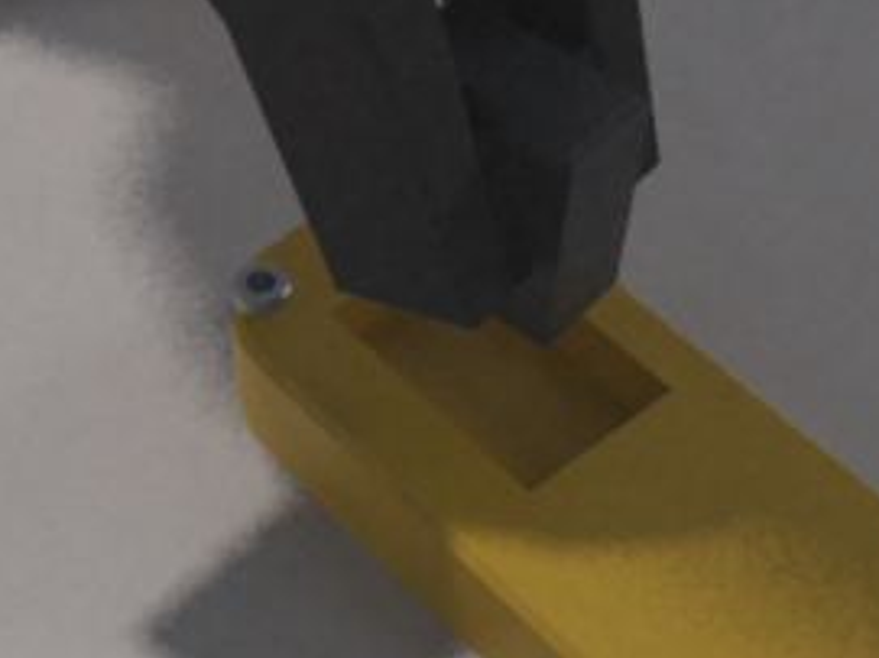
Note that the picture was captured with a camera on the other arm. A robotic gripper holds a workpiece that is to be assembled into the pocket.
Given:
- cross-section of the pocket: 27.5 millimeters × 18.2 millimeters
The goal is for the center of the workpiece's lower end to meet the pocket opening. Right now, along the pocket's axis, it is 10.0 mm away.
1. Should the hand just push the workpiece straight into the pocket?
No. Roll the workpiece 9° clockwise, as seen from its tail end. Then slide it straight in.
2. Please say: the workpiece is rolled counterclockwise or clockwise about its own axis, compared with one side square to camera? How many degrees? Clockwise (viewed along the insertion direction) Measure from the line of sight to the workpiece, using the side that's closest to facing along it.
Clockwise, 34°
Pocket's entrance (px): [498, 350]
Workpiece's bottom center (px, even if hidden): [492, 267]
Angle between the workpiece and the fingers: 22°
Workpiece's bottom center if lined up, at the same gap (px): [507, 276]
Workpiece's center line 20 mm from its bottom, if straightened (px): [511, 92]
